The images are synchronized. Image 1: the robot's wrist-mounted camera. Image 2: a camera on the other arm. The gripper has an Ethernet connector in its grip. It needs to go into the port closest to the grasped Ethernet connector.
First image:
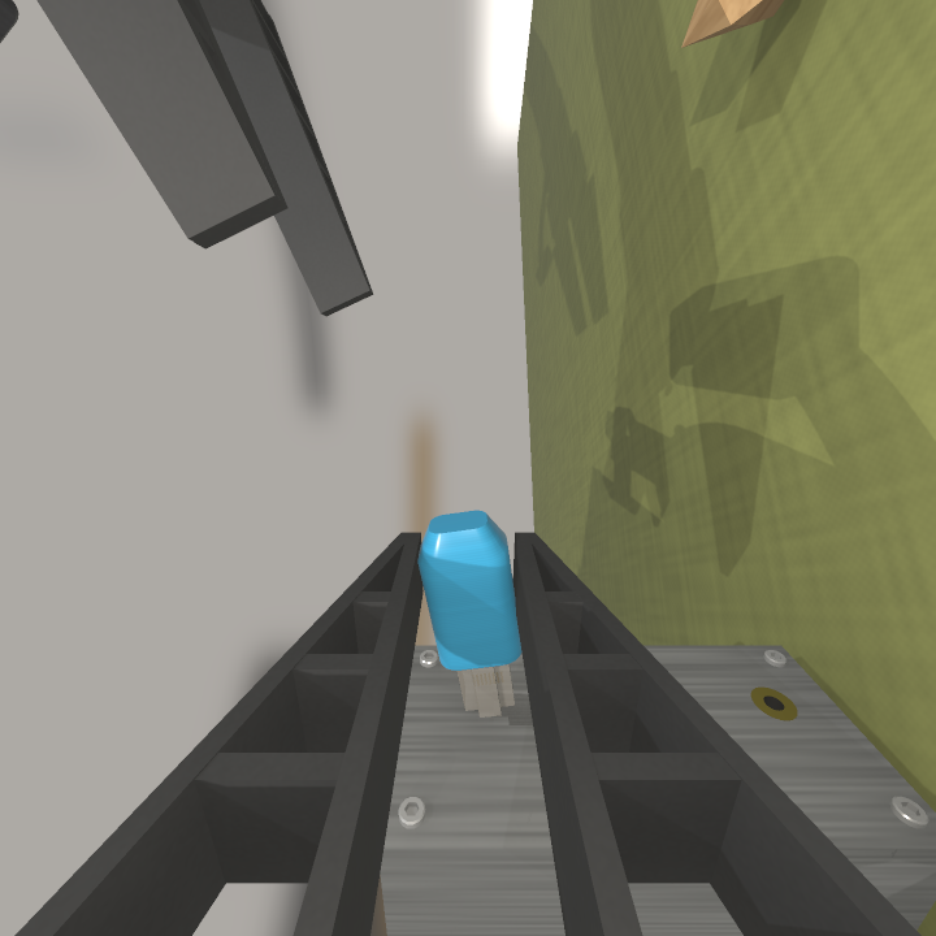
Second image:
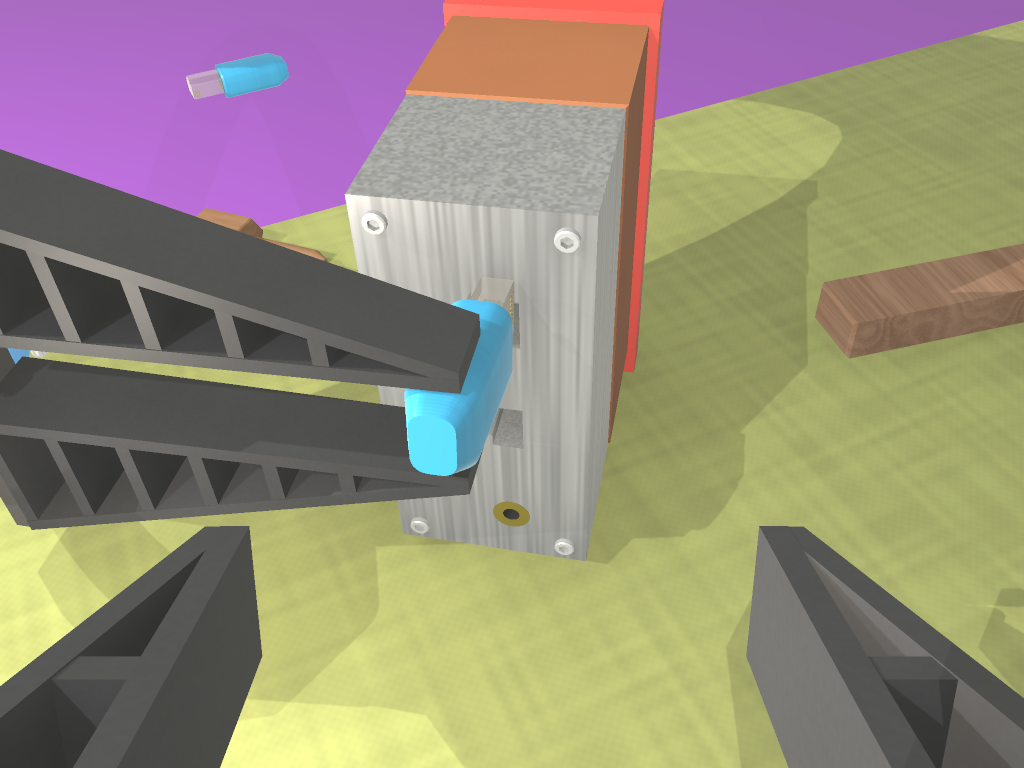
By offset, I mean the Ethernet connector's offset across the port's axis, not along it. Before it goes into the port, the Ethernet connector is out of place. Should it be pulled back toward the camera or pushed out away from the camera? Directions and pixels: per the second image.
Pushed out
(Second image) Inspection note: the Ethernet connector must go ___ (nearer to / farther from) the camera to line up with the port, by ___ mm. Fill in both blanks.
Farther from, 7 mm
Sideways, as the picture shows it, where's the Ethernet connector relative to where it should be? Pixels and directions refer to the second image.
Too far left
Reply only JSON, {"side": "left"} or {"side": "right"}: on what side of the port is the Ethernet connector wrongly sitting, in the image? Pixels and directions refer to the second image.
{"side": "left"}
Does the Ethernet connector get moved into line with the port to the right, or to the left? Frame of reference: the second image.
right
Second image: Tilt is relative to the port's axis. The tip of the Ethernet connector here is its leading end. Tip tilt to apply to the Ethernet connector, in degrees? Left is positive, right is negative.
+2.7°
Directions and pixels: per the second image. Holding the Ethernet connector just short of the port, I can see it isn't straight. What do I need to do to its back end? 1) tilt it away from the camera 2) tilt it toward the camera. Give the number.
1
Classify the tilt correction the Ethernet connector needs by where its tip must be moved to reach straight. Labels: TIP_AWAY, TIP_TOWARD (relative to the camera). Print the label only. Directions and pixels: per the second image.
TIP_TOWARD
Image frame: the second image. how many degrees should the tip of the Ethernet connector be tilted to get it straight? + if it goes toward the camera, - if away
+8.3°
